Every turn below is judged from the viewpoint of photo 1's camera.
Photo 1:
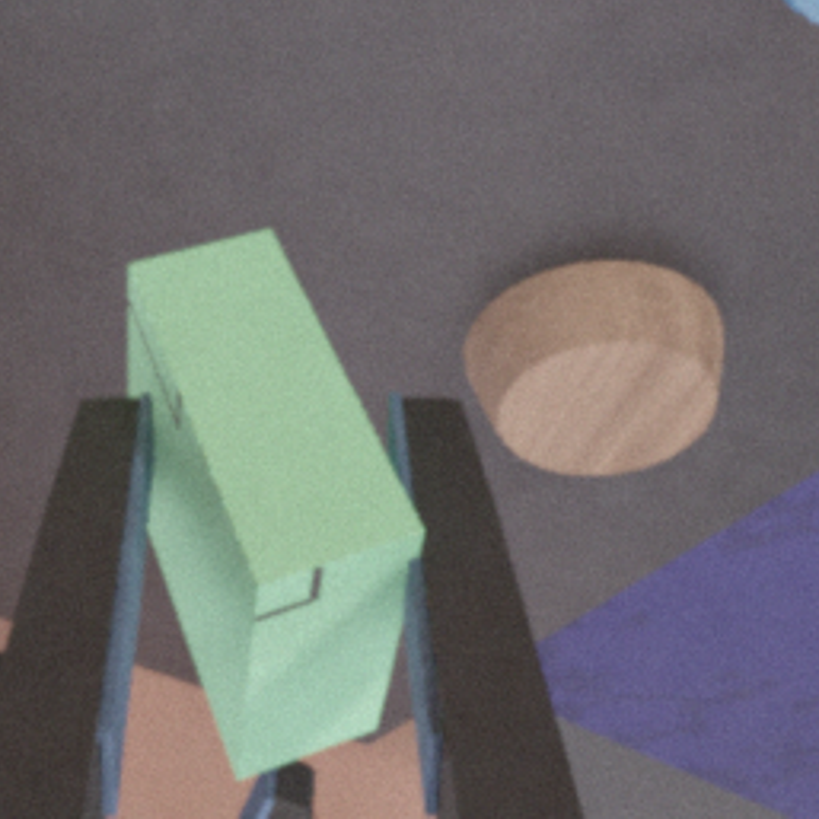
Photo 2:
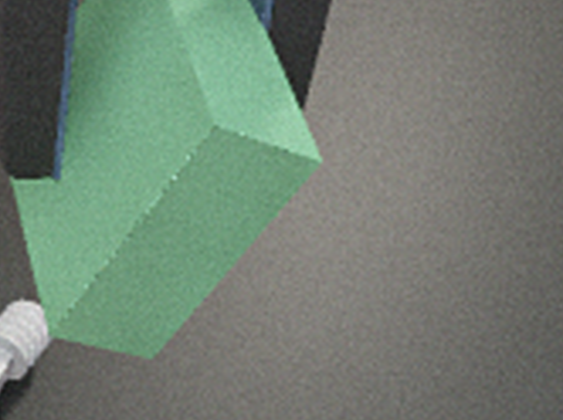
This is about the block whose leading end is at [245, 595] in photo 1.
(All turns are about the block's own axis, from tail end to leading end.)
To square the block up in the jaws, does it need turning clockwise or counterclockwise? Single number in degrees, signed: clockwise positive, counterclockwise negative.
21

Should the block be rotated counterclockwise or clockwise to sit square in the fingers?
Clockwise

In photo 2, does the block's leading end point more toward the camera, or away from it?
Toward
